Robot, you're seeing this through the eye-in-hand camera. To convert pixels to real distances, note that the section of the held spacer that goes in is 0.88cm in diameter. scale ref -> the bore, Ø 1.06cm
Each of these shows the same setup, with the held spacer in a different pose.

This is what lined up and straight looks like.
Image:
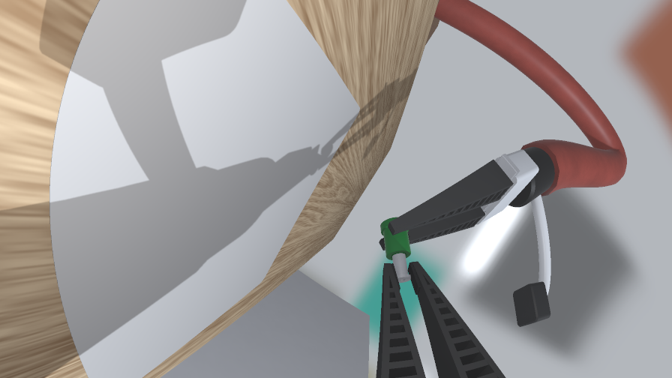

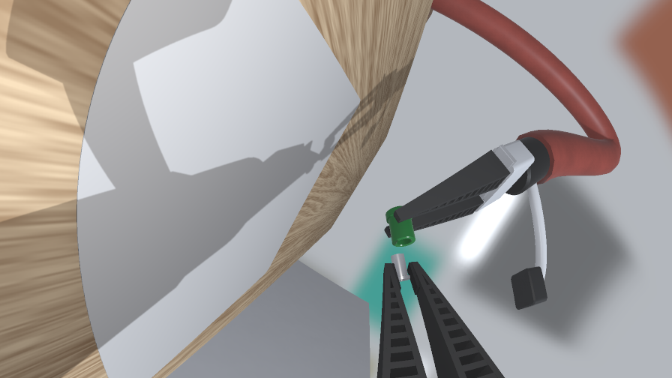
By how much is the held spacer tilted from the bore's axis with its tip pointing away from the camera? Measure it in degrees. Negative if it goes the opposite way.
-7.2
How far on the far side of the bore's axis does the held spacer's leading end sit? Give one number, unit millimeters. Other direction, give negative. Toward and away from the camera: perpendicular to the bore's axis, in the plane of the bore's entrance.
-7
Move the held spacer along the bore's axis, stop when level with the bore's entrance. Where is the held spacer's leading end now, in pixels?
[394, 239]
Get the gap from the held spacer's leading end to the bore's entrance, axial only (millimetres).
11

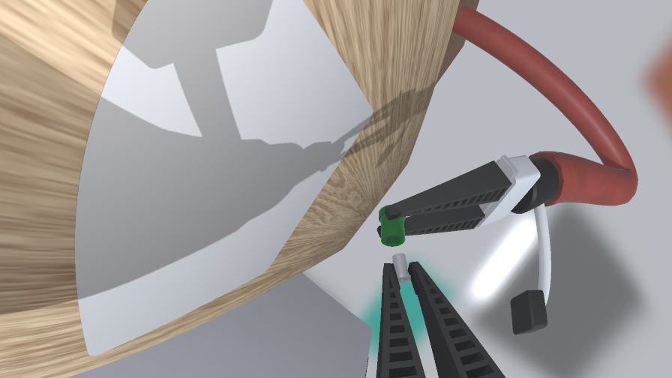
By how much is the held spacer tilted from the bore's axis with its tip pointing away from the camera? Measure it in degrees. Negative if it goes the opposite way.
-4.3
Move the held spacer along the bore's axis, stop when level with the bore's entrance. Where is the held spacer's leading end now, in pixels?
[398, 240]
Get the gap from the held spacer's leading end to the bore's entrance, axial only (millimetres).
12

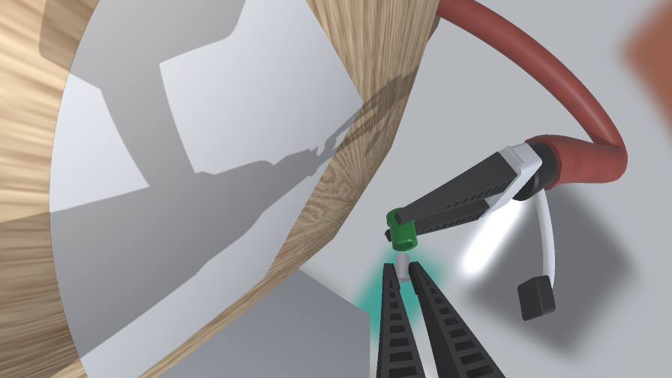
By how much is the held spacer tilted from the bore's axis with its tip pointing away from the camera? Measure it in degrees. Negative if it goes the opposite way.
-1.0
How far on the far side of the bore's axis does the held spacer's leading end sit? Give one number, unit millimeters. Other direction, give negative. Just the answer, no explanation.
4
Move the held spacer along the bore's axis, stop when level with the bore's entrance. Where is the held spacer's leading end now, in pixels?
[401, 249]
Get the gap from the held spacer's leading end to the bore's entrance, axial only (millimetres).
4

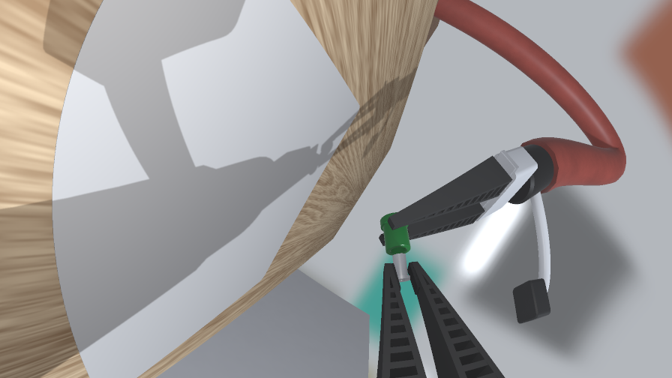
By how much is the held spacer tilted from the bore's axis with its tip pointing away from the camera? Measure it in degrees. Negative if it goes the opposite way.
-5.7
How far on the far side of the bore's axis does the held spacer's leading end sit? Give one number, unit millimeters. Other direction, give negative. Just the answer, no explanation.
0
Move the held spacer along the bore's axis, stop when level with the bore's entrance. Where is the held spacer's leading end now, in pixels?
[398, 250]
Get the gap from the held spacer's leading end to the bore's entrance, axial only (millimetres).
3

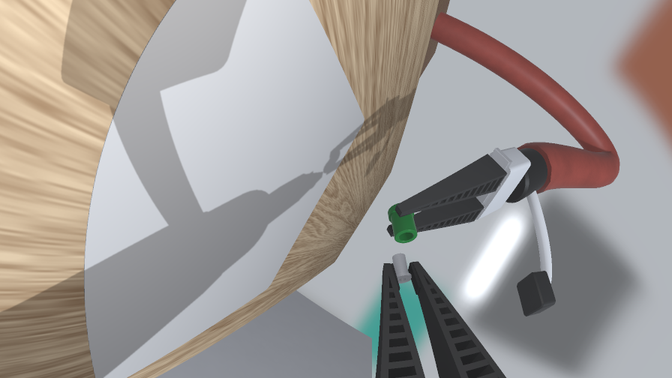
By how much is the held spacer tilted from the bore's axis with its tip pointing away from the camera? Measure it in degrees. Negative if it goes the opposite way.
0.8
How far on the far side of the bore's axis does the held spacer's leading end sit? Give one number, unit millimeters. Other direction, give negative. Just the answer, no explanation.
-3
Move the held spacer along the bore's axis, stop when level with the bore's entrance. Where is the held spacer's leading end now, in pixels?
[395, 236]
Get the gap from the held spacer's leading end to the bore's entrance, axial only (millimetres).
16

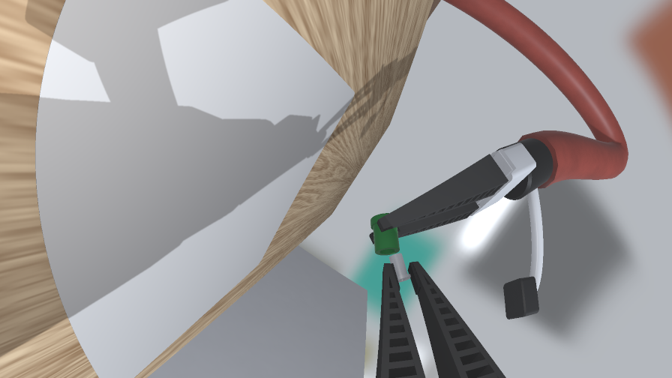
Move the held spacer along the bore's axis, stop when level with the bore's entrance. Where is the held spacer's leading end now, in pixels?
[394, 250]
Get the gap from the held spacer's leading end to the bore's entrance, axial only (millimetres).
4

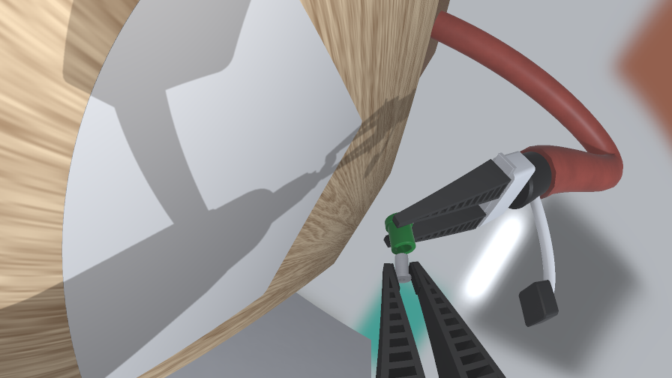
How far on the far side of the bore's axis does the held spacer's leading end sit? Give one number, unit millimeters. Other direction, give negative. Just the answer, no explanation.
1
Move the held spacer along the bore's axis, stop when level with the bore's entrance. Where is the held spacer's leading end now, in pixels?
[400, 250]
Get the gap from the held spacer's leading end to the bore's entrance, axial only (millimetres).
4
